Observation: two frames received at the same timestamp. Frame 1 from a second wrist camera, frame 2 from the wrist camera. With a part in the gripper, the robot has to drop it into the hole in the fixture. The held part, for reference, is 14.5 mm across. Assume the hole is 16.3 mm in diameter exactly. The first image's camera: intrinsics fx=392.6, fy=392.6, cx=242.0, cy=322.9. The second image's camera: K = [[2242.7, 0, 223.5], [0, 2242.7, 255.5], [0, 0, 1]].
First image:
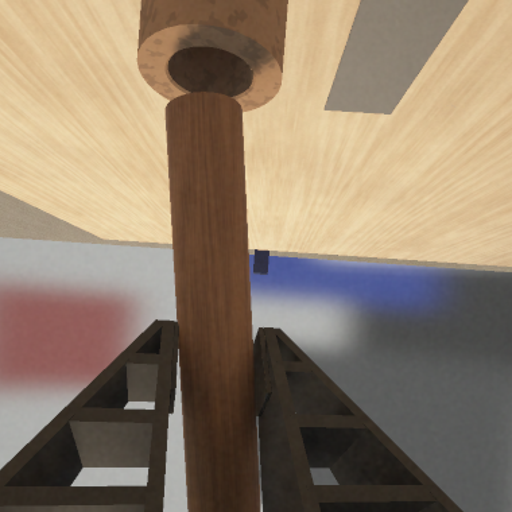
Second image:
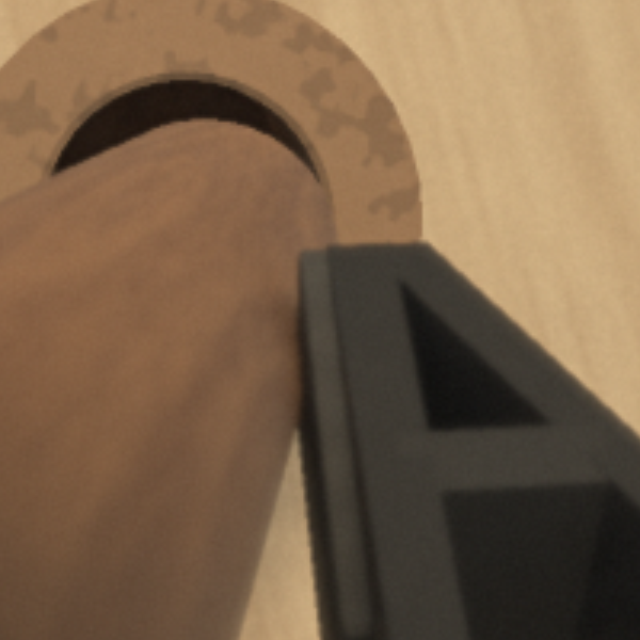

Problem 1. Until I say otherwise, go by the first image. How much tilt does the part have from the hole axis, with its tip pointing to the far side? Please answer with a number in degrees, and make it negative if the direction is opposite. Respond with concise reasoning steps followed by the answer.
If it were straight, the part would be seen about 64° from end-on
It's seen about 65° from end-on
Its tail end leans 65 - 64 = 1° to the far side, so its tip points to the near side
Answer: -1
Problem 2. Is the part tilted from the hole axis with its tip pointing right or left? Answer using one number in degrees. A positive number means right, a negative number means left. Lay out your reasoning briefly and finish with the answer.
Tip at (203, 112)
50 mm back along its center line: (217, 374)
If it were straight, that would be at (184, 375)
The difference has a component of 33.2 px right
At about 5.18 px/mm, that's 33.2 / 5.18 = 6.4 mm
Its tail end leans asin(6.4 / 50) = 7° that way, so its tip points left
Answer: -7
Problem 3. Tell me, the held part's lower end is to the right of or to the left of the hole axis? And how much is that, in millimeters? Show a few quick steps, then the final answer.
Tip at (203, 112), hole at (210, 77)
Gap along the axis ≈ 7.3 mm
Pushed straight in, it lands at (206, 73)
Its miss has a component of 4.0 px left
Scale that way ≈ 5.33 px/mm
Offset = 4.0 / 5.33 = 0.8 mm
Answer: 0.8 mm left
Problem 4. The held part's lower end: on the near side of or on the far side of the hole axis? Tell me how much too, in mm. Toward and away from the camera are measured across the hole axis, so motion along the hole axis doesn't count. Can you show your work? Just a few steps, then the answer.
Tip at (203, 112), hole at (210, 77)
Gap along the axis ≈ 7.3 mm
Pushed straight in, it lands at (206, 73)
Its miss has a component of 3.4 px to the near side
Scale that way ≈ 3.14 px/mm
Offset = 3.4 / 3.14 = 1.1 mm
Answer: 1.1 mm to the near side
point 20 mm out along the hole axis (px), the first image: (202, 182)
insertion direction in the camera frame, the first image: [0.08, -1.00, -0.02]
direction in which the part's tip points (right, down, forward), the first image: [-0.05, -1.00, -0.06]
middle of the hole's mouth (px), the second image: (184, 222)
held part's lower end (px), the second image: (204, 254)
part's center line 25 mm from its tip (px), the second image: (151, 317)
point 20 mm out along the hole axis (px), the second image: (197, 263)
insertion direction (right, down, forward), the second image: [-0.05, -0.11, 0.99]
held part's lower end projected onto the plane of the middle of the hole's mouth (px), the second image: (199, 240)
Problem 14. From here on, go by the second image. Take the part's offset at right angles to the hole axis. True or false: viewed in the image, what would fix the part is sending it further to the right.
False
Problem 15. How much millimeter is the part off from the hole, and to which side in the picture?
0.9 mm to the right
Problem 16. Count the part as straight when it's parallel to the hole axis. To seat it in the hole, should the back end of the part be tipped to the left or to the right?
right
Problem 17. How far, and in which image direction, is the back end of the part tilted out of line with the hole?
7° to the left
